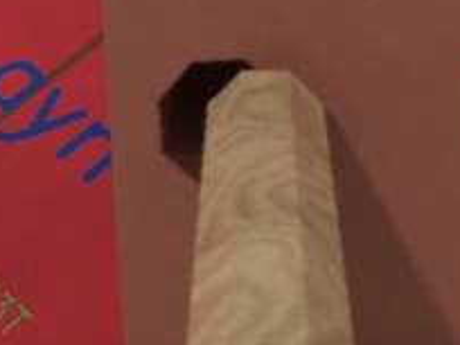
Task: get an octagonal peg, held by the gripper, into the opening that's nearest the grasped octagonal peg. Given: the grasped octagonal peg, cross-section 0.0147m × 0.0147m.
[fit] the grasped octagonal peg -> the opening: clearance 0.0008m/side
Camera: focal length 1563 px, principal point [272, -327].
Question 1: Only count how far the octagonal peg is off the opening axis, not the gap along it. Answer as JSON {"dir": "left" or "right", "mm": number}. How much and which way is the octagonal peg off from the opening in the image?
{"dir": "right", "mm": 5.6}
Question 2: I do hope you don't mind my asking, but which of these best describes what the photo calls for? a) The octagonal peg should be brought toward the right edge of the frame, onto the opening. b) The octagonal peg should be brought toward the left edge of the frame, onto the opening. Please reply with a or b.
b
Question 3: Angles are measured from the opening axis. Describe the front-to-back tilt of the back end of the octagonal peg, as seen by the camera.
Leaning away from the camera
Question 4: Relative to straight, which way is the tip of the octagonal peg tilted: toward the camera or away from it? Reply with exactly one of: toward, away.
toward
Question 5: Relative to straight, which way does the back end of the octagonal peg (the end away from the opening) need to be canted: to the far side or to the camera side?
Camera side
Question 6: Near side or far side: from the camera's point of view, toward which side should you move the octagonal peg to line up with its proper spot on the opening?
Far side
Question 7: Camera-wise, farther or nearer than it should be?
Nearer
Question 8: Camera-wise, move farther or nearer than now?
Farther
